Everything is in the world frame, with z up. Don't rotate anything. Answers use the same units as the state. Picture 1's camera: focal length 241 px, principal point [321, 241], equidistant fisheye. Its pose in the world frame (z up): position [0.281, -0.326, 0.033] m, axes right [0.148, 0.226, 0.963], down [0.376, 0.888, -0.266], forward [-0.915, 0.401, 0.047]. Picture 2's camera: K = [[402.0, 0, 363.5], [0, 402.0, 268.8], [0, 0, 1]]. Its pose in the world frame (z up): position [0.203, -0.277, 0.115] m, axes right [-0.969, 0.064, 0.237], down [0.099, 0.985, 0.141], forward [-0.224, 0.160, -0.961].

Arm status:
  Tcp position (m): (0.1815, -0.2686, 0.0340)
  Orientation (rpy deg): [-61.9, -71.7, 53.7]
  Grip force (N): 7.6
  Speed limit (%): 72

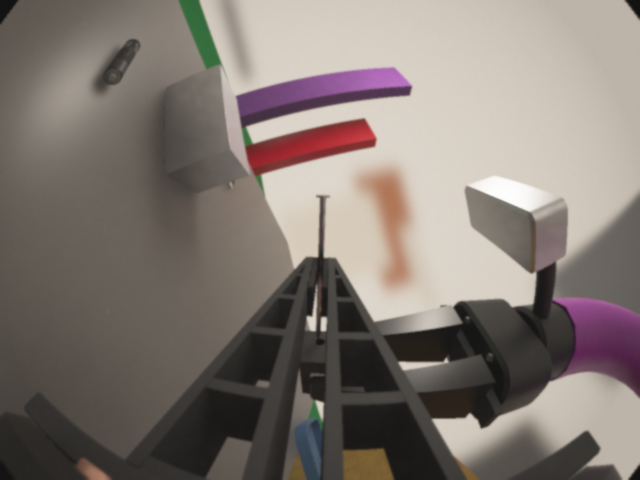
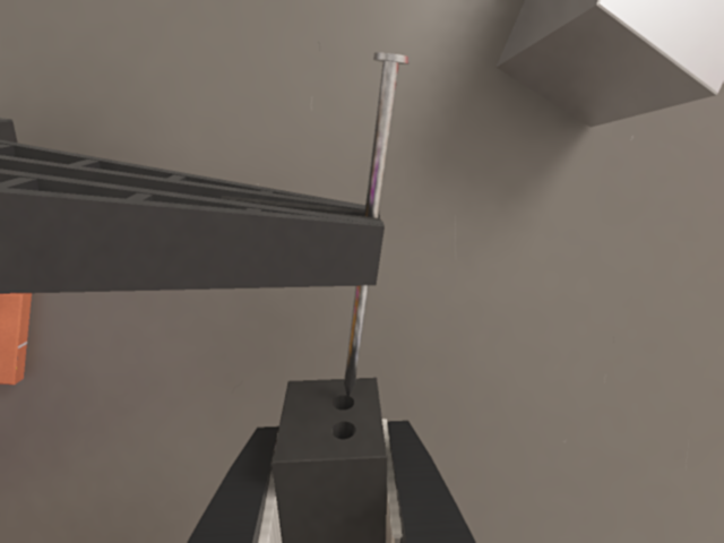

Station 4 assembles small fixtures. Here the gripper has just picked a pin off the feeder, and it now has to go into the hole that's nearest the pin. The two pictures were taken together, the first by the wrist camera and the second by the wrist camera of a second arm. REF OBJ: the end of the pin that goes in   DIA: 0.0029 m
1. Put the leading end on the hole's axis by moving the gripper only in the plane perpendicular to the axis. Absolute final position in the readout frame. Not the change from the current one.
(0.1828, -0.2684, 0.0348)
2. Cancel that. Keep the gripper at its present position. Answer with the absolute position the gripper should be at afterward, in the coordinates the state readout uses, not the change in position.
(0.1815, -0.2686, 0.0340)
